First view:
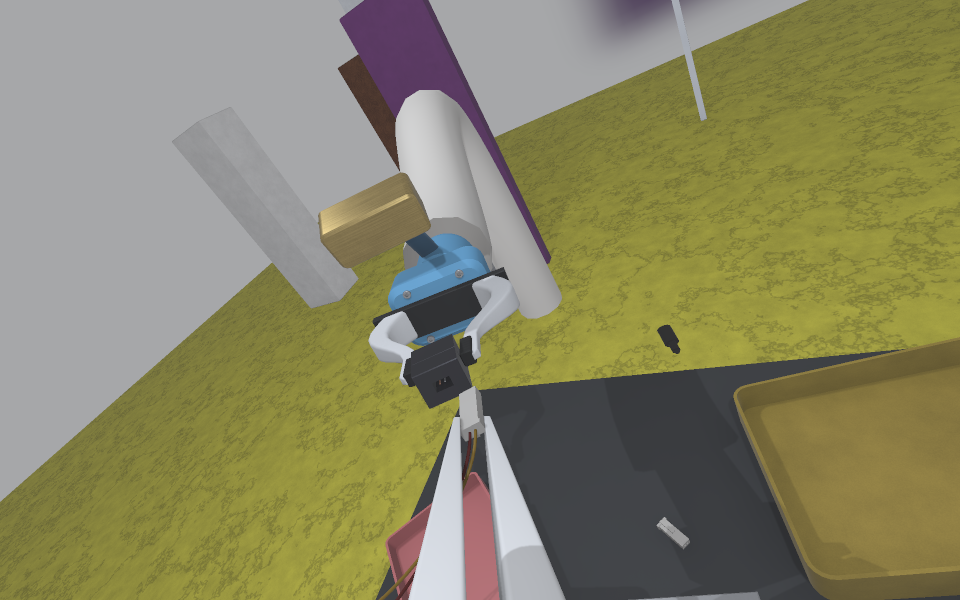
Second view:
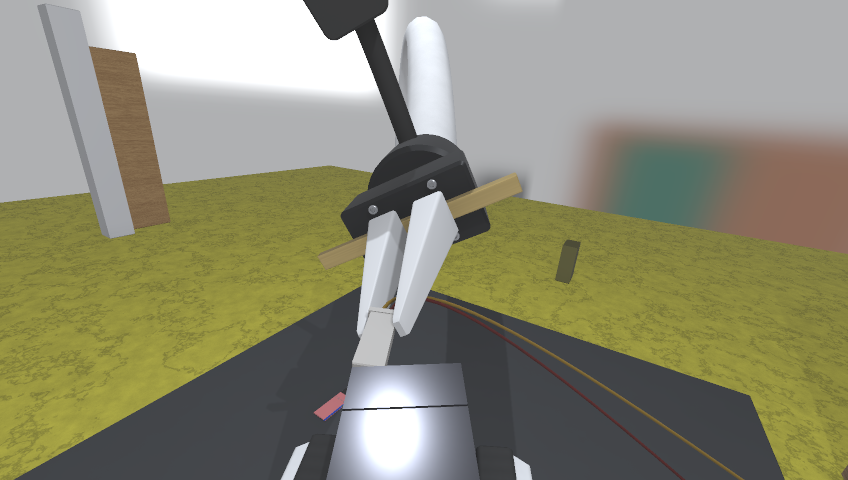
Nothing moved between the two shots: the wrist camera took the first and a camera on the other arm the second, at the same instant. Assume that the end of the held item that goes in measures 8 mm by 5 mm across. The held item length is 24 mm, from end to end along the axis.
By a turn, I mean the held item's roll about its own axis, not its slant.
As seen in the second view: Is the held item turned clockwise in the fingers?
Yes
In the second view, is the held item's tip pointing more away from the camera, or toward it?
Toward
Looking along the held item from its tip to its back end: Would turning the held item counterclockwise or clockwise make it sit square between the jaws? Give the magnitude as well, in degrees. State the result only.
Counterclockwise, 31°
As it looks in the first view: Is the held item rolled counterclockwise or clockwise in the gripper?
Counterclockwise
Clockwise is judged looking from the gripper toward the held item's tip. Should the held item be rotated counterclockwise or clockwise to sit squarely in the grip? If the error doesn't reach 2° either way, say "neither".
Clockwise
